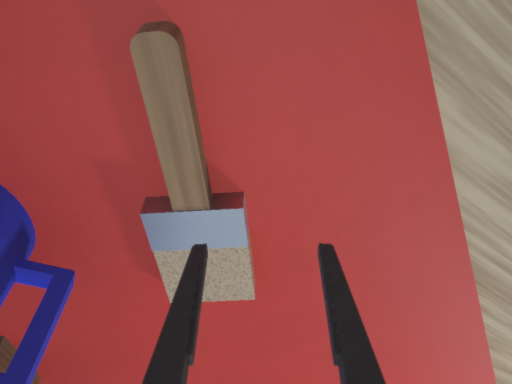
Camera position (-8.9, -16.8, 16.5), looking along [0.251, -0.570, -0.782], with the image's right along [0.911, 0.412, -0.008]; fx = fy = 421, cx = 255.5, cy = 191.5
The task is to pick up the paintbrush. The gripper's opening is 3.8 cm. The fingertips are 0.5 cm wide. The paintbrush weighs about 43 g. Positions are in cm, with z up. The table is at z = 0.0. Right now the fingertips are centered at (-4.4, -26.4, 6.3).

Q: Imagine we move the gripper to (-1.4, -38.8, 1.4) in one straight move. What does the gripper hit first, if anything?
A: Nothing

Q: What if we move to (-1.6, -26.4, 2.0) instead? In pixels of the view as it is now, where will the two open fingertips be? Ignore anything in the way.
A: (276, 195) and (362, 194)

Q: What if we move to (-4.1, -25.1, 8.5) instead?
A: (226, 277) and (357, 277)
